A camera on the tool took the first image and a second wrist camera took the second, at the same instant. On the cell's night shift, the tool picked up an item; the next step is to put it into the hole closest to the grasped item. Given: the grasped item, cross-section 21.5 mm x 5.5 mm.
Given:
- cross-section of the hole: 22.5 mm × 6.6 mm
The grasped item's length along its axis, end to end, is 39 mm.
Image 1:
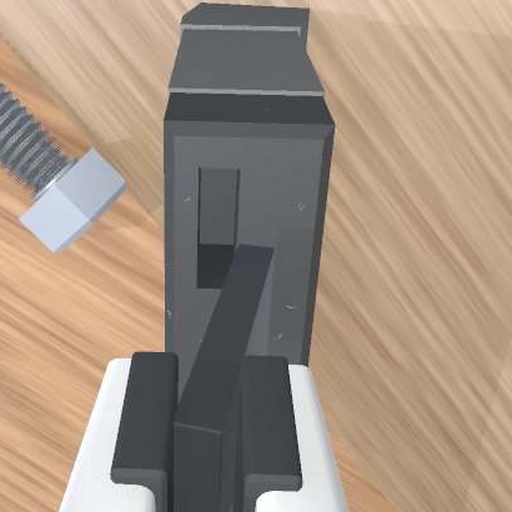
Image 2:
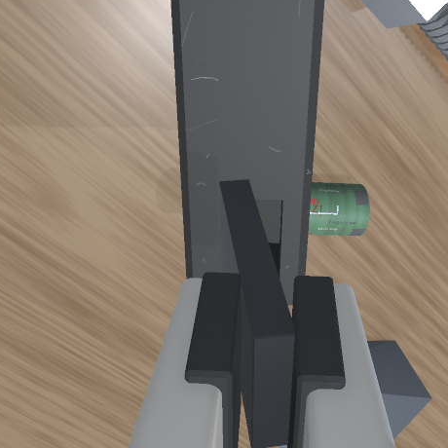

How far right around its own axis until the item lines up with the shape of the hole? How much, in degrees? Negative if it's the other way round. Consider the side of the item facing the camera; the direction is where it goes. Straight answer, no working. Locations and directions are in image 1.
0

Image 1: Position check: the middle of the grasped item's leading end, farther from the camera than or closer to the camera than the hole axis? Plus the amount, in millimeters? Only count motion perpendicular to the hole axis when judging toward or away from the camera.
9.5 mm farther

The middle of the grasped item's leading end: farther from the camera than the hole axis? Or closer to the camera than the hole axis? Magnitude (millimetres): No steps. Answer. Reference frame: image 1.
9.5 mm farther

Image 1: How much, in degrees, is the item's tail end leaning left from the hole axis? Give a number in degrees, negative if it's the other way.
12
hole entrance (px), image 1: x=217, y=231
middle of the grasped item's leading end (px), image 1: x=253, y=302
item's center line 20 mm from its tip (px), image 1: x=229, y=384
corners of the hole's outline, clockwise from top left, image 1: x=198, y=167, x=240, y=169, x=234, y=289, x=196, y=288
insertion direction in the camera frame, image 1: [0.04, -0.45, 0.89]
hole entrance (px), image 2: x=265, y=244
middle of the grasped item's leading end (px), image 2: x=234, y=227
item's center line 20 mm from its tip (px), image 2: x=250, y=297
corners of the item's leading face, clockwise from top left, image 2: x=219, y=180, x=248, y=178, x=247, y=270, x=220, y=273
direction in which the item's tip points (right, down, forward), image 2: [-0.16, -0.46, 0.88]
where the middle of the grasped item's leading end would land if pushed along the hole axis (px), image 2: x=236, y=207
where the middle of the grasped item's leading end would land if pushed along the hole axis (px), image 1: x=251, y=279

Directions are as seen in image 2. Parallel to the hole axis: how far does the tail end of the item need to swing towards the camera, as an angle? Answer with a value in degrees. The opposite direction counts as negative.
-1
